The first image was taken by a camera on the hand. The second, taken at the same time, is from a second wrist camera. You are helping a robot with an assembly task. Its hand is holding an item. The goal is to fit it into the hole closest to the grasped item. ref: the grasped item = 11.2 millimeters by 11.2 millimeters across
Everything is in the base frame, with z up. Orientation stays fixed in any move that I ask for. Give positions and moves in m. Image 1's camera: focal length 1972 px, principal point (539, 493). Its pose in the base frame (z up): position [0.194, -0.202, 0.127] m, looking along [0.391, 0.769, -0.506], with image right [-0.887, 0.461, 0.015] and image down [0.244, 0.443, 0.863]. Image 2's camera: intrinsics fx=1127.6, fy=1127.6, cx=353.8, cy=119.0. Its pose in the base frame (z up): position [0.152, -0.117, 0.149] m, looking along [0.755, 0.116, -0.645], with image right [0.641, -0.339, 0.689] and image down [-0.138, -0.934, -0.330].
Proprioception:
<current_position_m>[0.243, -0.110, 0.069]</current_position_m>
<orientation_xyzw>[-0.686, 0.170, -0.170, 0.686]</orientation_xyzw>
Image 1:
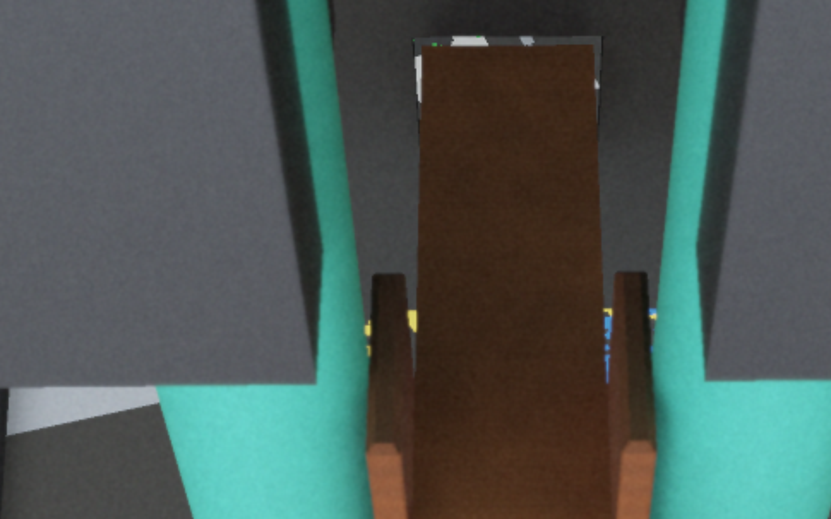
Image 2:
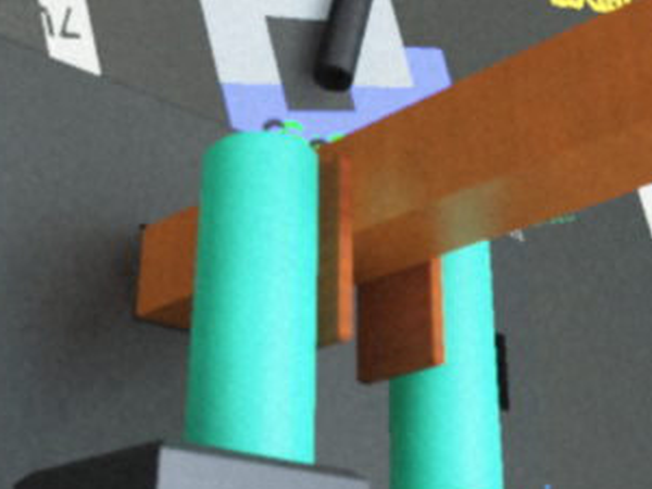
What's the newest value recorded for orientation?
[-0.686, 0.170, -0.170, 0.686]
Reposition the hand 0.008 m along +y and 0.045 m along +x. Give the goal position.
[0.288, -0.102, 0.069]
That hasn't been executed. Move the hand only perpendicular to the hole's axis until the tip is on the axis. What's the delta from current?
[0.000, 0.000, 0.000]
